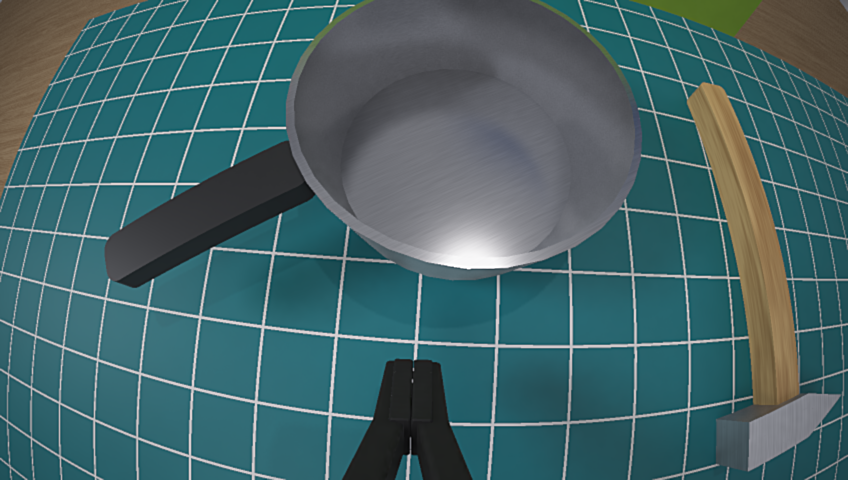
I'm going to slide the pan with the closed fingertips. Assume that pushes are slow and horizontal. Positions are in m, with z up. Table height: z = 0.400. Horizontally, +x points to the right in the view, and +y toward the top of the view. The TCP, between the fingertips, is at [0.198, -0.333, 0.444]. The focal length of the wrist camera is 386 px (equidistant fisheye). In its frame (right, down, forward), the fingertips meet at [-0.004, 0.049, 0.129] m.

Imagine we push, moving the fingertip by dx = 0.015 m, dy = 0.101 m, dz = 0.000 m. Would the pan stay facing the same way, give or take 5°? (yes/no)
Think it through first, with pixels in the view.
The push goes from [413, 379] to [450, 128].
In the view, it goes mostly up.
The center of mass is at [452, 140]. Projected to the push's height, it's at [456, 114].
The push's line passes through the center of mass.
Pushing up, through the center of mass, slides it with almost no turn.
Answer: yes

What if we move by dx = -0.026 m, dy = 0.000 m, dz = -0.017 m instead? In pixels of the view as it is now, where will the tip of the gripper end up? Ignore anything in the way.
[347, 375]

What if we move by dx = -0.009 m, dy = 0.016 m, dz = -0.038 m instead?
[394, 339]
